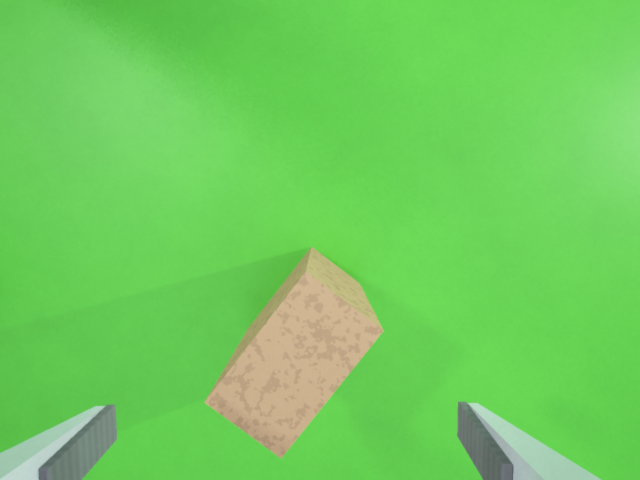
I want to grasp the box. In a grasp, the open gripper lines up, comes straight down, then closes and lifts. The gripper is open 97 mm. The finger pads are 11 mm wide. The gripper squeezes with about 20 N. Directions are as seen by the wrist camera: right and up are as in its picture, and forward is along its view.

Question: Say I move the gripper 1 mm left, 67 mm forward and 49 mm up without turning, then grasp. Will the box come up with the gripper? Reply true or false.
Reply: false
